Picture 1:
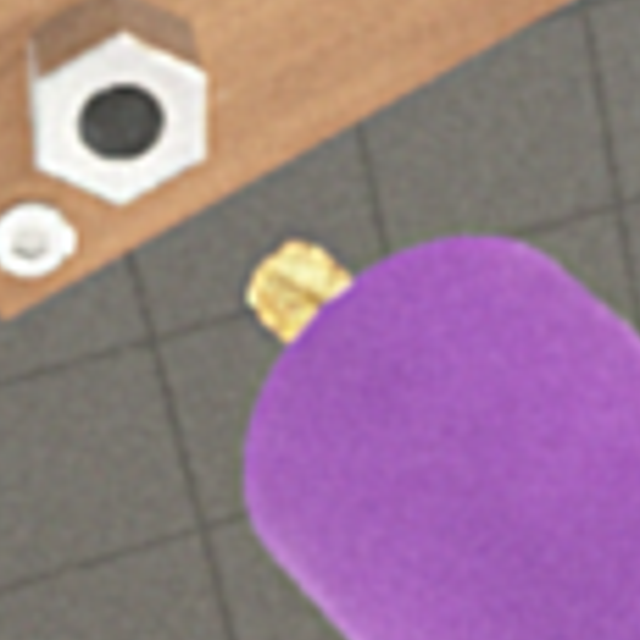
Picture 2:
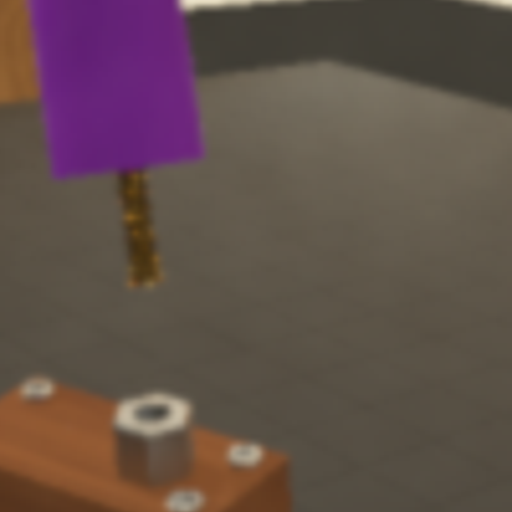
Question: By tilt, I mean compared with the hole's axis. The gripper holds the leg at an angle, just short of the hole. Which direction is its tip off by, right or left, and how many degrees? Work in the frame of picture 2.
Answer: Right, 4 degrees
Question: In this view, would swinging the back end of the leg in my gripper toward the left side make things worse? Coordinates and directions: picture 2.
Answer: Yes
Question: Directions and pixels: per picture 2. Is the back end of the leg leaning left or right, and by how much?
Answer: Left, 4°
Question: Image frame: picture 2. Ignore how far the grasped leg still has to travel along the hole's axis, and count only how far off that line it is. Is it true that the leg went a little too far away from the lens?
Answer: Yes
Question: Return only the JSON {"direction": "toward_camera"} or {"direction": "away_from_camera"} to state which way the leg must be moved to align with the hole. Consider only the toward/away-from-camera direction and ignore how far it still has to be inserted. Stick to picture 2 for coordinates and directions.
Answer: {"direction": "toward_camera"}
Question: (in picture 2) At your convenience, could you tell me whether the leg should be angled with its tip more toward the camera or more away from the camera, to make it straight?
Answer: Away
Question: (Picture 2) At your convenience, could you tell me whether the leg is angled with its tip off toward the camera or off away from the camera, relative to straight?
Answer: Toward
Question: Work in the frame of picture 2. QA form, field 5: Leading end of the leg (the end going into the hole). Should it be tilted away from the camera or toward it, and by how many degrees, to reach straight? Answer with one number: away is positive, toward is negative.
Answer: 19°
